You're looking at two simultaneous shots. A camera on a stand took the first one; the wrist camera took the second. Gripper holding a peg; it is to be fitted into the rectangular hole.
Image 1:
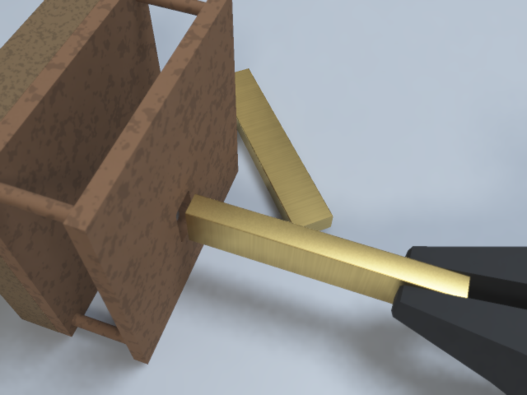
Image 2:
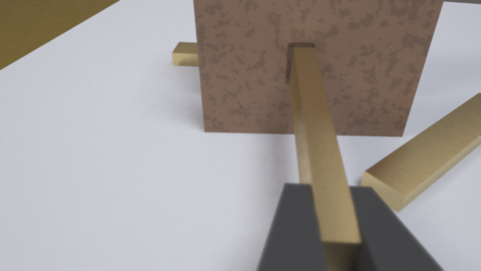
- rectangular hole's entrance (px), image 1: x=185, y=217
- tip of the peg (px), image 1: x=192, y=217
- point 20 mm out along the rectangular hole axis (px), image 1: x=235, y=233
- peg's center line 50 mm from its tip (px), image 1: x=322, y=257
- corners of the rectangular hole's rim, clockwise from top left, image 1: x=188, y=190, x=193, y=220, x=182, y=243, x=176, y=214
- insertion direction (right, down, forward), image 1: [-0.94, -0.28, 0.17]
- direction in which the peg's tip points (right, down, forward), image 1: [-0.95, -0.28, 0.16]
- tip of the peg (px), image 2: x=301, y=67
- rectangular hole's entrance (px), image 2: x=299, y=65
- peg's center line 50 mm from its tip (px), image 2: x=313, y=137
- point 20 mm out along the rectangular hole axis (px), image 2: x=303, y=87
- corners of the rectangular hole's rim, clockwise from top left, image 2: x=288, y=43, x=314, y=43, x=310, y=85, x=285, y=85
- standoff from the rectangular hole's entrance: 2.4 mm
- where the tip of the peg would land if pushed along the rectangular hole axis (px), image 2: x=301, y=64
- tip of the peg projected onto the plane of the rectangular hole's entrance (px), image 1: x=186, y=215
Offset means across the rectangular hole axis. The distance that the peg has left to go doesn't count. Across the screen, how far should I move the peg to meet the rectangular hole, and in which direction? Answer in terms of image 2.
0.8 mm to the left
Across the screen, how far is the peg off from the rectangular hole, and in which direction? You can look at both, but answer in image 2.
0.8 mm to the right
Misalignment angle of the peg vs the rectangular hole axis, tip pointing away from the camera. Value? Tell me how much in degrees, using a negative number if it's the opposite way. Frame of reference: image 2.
0
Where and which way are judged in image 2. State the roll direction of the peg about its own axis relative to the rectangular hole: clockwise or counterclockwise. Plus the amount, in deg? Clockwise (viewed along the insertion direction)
clockwise, 1°
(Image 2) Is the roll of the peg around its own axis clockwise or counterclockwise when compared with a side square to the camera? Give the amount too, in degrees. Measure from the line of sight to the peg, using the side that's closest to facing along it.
clockwise, 14°
